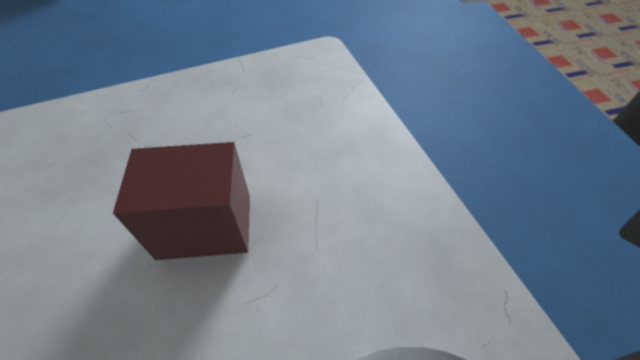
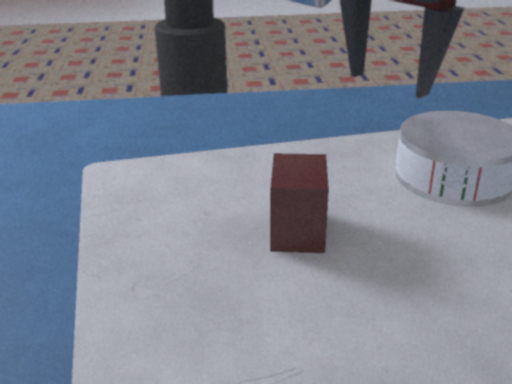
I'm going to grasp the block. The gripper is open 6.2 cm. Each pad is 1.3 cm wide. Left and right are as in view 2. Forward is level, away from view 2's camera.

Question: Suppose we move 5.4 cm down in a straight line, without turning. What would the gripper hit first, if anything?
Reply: The can
